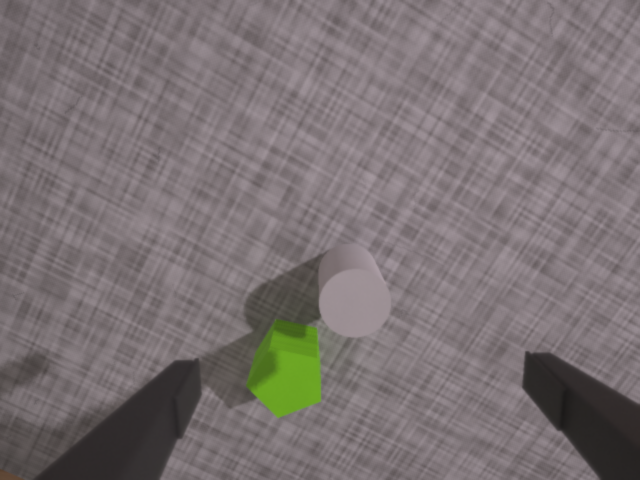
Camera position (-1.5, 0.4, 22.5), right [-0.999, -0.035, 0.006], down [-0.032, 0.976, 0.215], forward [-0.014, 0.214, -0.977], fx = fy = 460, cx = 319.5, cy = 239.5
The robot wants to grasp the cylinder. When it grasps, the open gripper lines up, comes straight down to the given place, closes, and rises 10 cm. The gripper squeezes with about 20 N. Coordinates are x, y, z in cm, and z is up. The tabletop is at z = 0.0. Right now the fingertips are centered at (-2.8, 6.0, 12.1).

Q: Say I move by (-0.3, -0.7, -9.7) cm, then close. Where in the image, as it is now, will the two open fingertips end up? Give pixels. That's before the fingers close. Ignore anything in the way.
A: (260, 254) and (437, 250)

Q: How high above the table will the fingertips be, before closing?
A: 2.3 cm

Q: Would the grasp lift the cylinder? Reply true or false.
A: false
